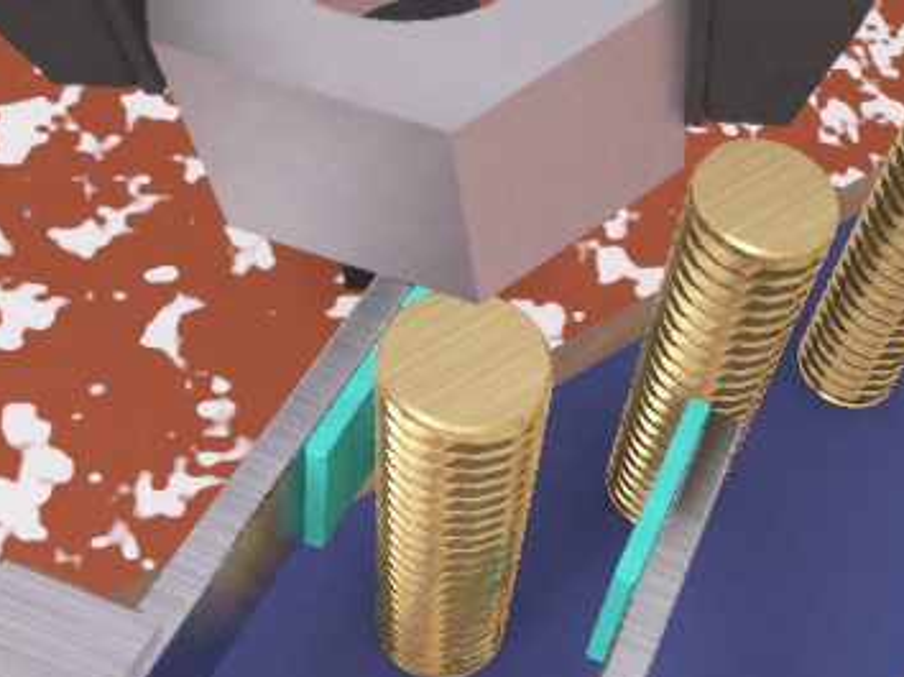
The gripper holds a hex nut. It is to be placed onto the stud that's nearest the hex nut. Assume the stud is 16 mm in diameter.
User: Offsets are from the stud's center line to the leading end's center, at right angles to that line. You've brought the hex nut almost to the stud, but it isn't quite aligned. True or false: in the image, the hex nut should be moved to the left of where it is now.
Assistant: False

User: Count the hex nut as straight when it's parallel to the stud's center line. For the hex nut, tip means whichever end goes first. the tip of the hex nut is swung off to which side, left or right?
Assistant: right

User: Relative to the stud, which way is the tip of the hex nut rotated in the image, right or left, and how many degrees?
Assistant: Right, 9 degrees

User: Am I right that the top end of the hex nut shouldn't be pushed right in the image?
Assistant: No

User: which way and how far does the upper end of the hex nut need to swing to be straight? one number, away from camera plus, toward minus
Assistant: +4°

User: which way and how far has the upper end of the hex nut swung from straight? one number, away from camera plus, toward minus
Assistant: -4°

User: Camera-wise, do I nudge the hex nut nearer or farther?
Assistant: farther

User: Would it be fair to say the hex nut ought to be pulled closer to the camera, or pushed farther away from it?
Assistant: pushed
